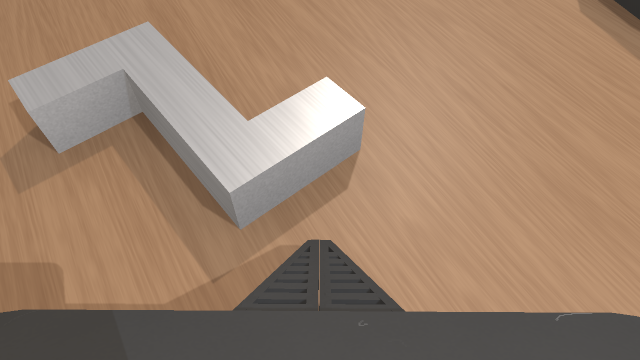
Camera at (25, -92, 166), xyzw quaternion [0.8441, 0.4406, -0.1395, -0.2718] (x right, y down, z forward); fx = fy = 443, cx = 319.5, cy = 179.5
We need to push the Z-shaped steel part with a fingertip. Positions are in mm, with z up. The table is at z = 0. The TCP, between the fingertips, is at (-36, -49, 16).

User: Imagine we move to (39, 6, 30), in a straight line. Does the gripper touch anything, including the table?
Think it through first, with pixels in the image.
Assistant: Path of the gripper's tip: (319, 251) to (605, 319)
Height above the table: 16 mm to 30 mm
Nothing is in the way.
Answer: No

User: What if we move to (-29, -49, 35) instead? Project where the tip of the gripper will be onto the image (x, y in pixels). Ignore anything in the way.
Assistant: (331, 241)

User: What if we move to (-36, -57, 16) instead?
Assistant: (300, 262)

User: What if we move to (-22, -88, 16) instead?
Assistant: (247, 343)
